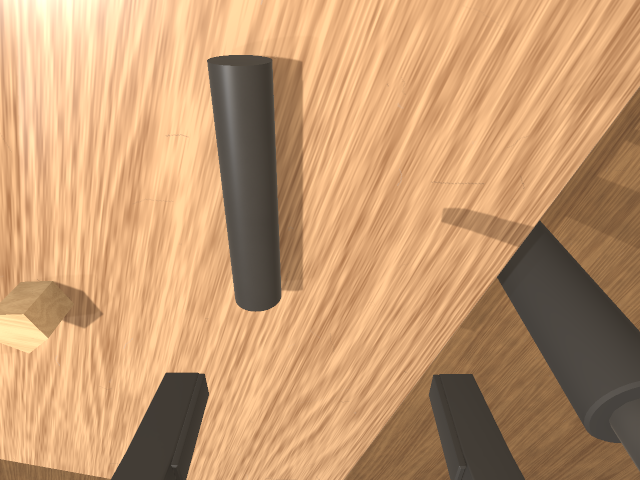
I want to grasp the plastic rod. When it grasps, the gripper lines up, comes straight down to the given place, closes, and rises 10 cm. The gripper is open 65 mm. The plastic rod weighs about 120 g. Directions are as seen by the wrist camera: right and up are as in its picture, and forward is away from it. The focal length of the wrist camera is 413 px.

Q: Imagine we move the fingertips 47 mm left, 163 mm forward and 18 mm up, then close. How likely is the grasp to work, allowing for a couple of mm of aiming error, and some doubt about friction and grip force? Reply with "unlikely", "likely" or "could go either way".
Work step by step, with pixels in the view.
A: Open fingertips: (203, 275) and (298, 275)
Their height above the table: 16 mm
Way in: clear.
The fingers overlap it by 16 mm from their tips.
Width at the pads: 32 mm
Once gripped, the pads press on it about 5° from head-on.
Weight: about 120 g
Center of mass: (250, 197), 59 mm horizontally from the middle of where it's gripped
The pads can hold that.
Answer: likely

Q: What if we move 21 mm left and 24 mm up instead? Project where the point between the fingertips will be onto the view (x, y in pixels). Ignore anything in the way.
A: (246, 300)

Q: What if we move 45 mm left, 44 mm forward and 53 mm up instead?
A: (206, 211)

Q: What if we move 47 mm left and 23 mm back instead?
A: (119, 418)

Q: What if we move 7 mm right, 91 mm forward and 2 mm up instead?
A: (333, 318)
